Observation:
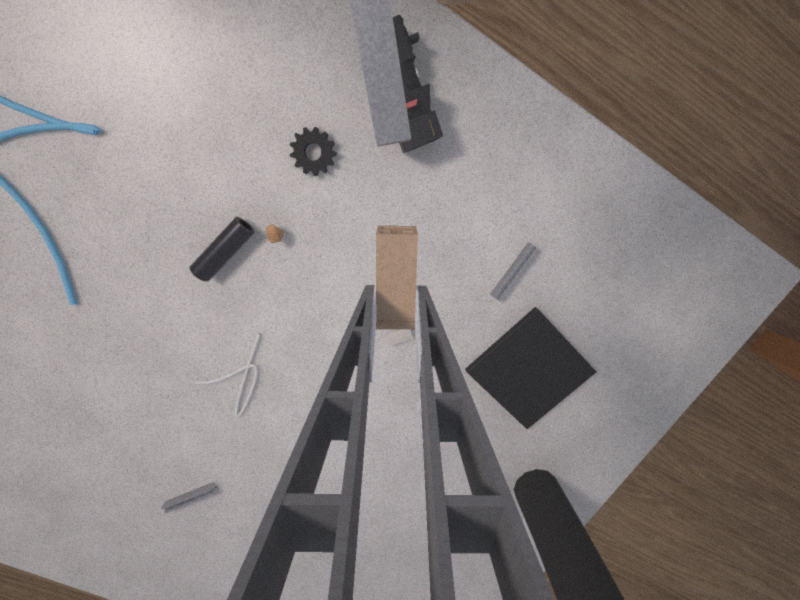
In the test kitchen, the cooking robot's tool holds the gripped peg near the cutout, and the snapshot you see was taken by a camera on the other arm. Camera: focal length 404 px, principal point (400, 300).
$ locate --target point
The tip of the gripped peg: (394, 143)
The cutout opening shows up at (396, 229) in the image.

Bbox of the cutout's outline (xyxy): [381, 226, 412, 233]
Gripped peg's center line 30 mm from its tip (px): (373, 18)
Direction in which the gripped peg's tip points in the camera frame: [0.17, 0.91, 0.38]
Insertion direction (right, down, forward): [-0.02, 0.93, 0.38]
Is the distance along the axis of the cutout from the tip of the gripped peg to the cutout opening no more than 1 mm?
No
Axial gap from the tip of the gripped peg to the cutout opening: 26 mm
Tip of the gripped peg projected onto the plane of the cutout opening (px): (393, 235)
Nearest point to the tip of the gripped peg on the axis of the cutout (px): (398, 142)
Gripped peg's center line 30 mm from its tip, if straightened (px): (395, 16)
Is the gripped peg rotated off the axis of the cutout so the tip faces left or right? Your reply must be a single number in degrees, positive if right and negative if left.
11
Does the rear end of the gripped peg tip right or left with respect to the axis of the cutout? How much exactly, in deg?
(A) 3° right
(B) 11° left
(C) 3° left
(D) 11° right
B
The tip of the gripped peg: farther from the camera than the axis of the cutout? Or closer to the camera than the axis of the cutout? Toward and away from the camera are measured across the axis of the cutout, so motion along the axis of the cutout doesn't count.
Closer
